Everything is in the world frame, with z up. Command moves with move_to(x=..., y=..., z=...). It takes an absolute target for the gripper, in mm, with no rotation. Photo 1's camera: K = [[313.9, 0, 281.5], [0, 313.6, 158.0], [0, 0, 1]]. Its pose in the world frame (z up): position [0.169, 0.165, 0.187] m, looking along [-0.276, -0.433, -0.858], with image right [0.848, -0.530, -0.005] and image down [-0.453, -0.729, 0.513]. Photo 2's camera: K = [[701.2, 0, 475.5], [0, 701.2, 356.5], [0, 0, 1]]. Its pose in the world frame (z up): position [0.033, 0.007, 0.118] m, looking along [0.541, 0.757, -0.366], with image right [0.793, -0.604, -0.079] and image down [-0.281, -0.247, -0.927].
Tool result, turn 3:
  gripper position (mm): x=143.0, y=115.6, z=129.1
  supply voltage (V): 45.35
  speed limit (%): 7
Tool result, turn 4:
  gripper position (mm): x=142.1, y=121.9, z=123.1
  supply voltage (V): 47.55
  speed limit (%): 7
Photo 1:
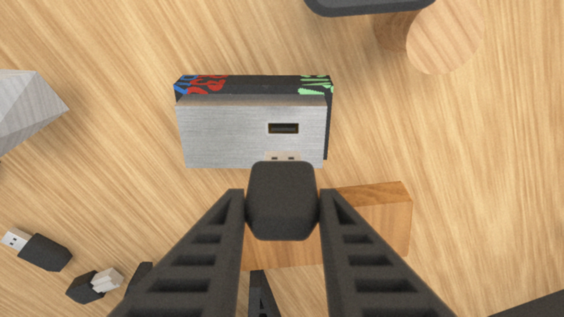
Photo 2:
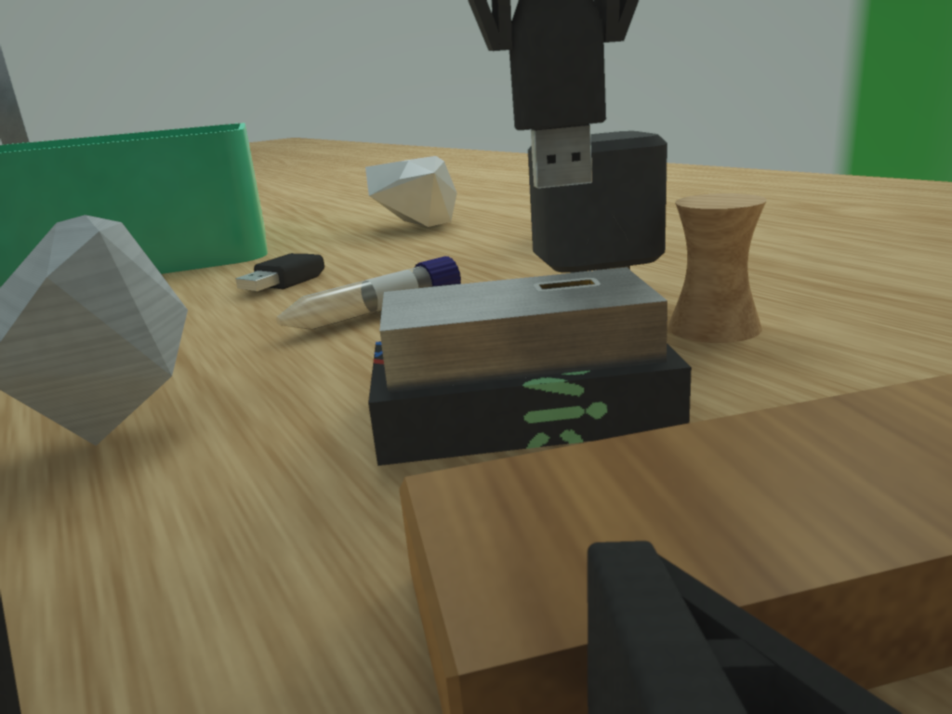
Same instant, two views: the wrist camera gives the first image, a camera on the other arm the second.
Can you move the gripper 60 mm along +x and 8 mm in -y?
move_to(x=202.1, y=113.9, z=123.1)
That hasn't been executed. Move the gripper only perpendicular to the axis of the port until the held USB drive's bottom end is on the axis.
move_to(x=142.1, y=121.8, z=123.1)
